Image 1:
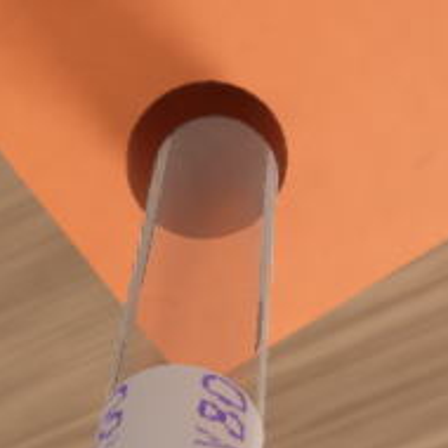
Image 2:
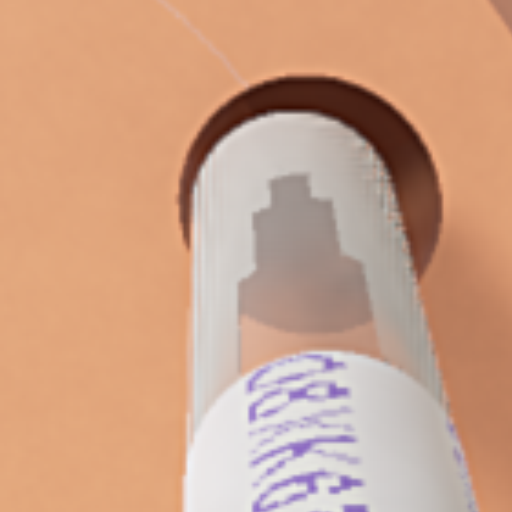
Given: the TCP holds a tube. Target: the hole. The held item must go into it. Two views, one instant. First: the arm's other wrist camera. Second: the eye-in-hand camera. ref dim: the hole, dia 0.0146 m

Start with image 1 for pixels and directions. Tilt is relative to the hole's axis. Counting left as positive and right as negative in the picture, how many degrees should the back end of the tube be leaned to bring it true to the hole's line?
-6°

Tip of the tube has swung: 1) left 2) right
2

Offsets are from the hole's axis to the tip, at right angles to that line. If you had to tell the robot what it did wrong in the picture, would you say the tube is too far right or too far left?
I'd say it's too far right.
